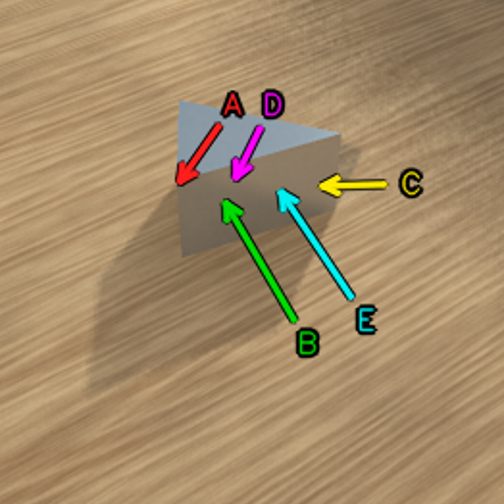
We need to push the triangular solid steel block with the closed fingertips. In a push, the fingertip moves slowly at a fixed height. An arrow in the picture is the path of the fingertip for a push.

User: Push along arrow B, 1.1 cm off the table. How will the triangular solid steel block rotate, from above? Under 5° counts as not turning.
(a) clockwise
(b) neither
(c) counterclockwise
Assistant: a
